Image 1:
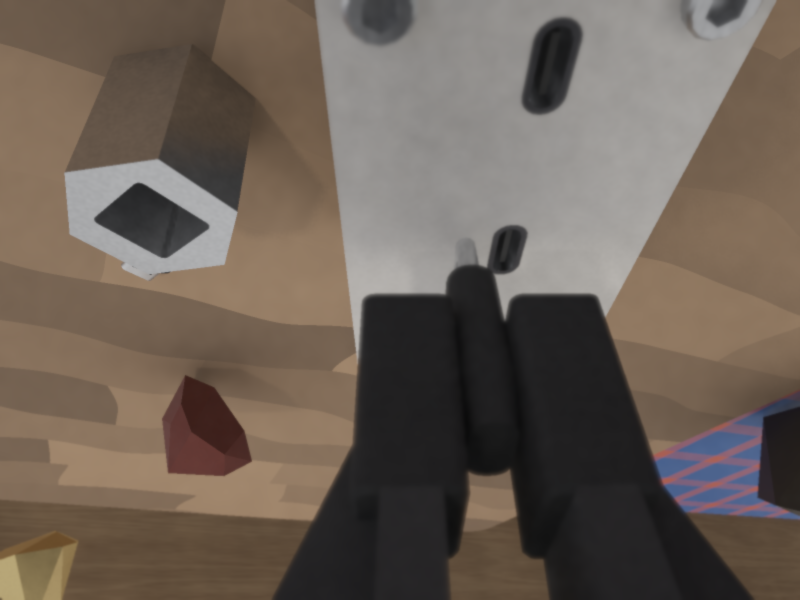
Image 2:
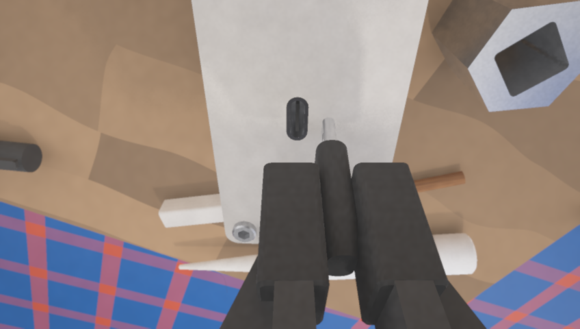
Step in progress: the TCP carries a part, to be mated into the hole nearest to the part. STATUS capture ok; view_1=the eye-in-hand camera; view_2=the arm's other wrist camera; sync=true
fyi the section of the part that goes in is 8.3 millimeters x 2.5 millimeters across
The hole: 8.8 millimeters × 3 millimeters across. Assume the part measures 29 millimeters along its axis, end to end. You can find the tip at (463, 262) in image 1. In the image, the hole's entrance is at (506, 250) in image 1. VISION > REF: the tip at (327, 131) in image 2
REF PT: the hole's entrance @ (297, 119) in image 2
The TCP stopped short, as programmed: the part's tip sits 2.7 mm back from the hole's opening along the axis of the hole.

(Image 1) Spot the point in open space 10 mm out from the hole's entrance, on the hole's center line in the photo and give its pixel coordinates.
(519, 311)
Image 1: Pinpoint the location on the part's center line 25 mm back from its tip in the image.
(486, 414)
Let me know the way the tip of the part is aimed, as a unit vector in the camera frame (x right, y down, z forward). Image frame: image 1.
[-0.01, -0.64, 0.77]
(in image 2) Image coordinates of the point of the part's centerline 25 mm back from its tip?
(338, 241)
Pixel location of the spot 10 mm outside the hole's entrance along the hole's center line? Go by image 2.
(296, 145)
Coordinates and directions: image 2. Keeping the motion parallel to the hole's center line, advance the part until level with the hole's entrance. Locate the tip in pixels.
(326, 124)
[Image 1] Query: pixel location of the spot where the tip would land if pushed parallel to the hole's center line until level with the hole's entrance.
(461, 247)
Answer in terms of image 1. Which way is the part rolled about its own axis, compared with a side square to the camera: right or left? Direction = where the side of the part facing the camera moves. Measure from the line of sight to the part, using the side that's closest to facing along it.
right
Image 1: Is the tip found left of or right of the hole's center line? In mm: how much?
left, 5.9 mm
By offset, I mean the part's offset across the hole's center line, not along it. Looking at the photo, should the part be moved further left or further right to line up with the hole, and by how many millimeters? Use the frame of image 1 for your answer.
Further right, 5.9 mm
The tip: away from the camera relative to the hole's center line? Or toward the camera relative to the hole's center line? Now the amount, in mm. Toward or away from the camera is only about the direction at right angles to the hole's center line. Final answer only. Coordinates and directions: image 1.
toward, 2.5 mm
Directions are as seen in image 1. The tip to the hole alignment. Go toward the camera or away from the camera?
away
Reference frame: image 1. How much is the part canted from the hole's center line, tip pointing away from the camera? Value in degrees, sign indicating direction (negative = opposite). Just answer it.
15.2
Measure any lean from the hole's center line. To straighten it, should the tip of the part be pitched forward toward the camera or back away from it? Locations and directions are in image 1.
The tip should be pitched forward toward the camera.
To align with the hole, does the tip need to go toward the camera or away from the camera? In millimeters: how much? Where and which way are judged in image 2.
toward, 1.5 mm
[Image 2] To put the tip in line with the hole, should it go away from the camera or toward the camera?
toward
